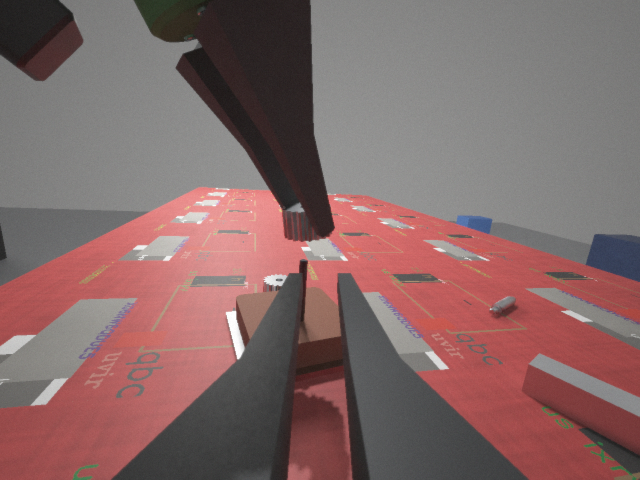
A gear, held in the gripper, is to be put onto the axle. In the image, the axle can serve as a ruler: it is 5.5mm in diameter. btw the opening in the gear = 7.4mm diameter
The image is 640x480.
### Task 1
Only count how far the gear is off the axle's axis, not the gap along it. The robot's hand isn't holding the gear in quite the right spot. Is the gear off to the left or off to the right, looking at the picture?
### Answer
It's off to the right.

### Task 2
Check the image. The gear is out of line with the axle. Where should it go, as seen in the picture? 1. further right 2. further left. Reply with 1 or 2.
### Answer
2

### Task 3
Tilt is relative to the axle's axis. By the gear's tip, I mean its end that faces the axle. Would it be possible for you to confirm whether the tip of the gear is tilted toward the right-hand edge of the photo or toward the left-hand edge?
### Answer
It is tilted toward the right-hand edge.

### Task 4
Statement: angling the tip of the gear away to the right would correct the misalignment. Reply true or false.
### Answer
false

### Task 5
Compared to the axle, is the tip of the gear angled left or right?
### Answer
Right.

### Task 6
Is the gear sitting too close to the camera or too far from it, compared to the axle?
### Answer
Too close

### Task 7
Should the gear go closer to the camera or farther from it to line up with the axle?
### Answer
Farther

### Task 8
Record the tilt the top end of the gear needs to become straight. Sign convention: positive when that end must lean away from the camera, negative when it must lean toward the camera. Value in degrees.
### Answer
4°
